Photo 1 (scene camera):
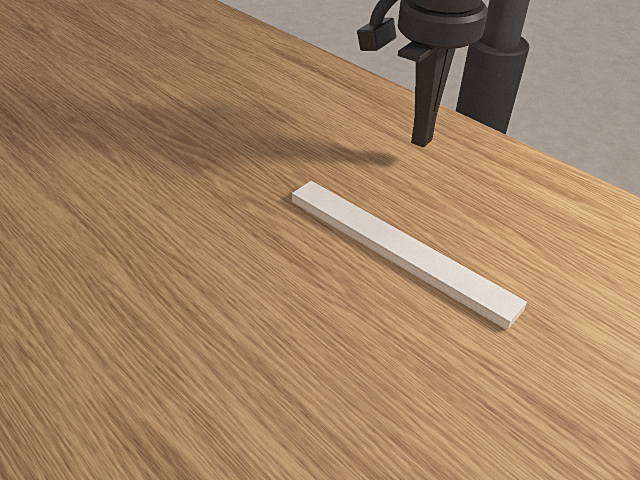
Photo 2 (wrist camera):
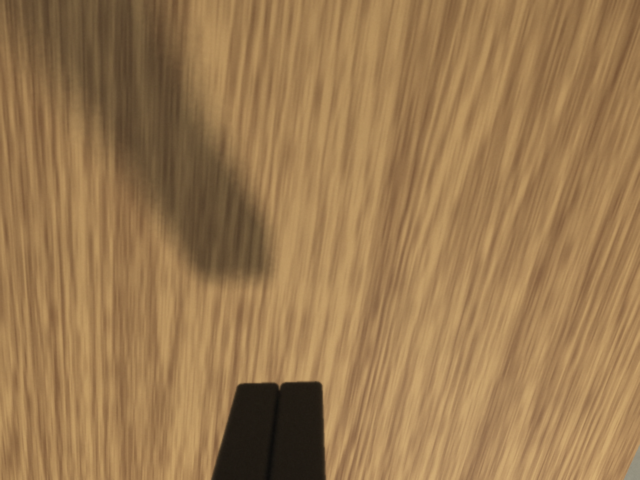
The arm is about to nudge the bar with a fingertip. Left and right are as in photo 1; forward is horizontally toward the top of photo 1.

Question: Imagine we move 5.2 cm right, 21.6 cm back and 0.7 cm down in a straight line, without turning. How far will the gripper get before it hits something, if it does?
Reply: All the way
